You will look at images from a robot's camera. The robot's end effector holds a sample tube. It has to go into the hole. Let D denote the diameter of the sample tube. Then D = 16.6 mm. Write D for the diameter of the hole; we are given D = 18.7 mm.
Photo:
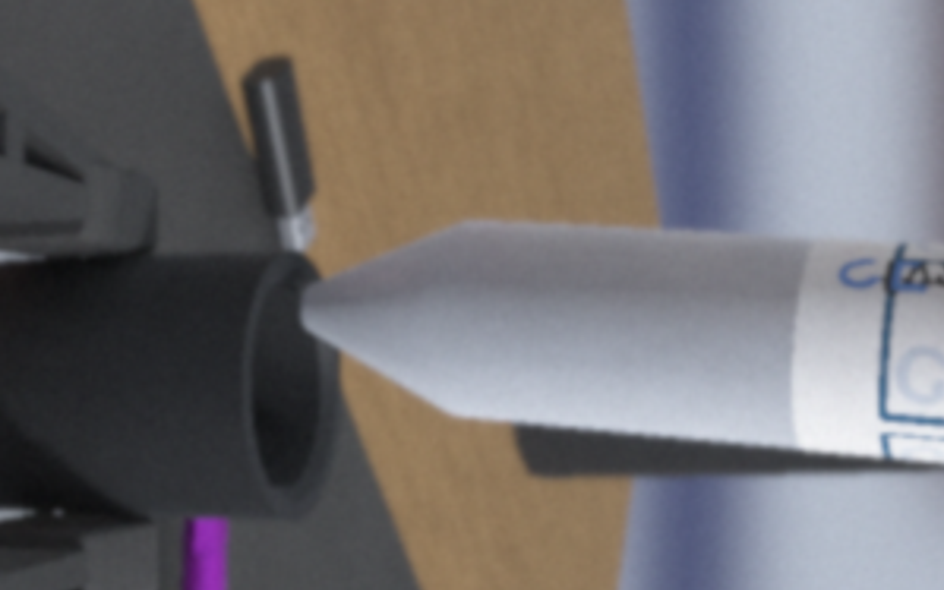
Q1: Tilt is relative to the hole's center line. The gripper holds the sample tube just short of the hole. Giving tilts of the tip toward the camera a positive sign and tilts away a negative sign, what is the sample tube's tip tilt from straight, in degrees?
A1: -8°
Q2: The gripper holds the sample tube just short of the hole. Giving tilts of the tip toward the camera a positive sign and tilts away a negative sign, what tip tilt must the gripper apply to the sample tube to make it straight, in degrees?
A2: +8°
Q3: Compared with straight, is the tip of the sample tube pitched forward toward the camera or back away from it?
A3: The tip is pitched back away from the camera.
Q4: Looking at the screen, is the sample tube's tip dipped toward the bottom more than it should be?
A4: No
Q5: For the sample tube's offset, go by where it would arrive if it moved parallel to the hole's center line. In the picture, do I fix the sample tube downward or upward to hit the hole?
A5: Fix it downward in the picture.
